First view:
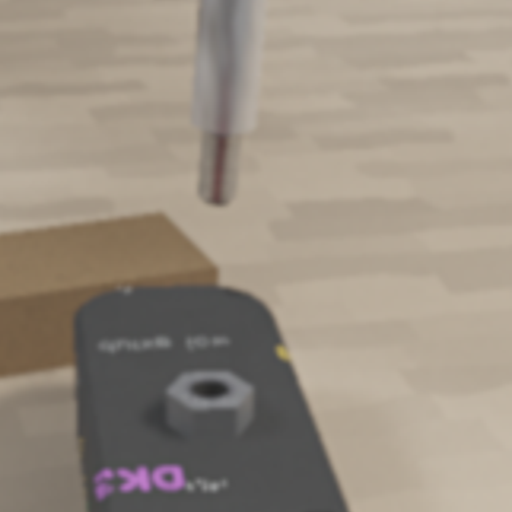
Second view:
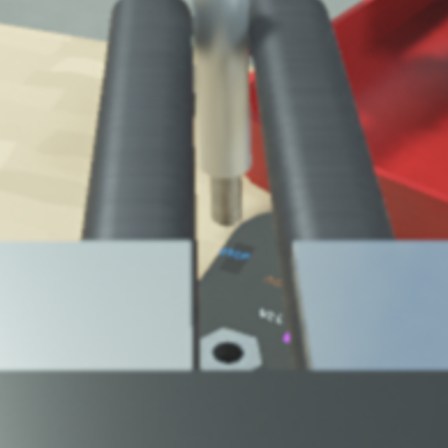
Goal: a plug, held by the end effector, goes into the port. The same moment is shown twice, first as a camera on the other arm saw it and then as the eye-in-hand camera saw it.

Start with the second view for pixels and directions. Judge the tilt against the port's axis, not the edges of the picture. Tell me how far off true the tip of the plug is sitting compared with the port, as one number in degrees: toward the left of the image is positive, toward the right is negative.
-2.5°
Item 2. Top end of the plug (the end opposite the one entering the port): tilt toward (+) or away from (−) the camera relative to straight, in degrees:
-2.4°
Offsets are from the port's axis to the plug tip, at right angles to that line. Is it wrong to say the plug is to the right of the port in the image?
Yes
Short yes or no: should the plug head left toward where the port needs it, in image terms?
No
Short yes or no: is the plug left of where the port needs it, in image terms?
Yes
